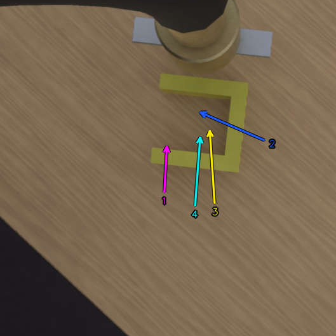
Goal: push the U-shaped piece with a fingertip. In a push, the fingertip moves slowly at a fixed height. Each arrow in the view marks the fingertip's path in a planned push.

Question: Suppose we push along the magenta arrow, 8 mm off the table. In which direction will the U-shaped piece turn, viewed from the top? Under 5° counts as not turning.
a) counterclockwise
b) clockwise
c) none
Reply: b

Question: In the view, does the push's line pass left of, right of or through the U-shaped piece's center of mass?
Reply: Left of it

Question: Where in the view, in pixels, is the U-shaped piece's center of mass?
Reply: (209, 124)

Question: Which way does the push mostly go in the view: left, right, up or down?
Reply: up
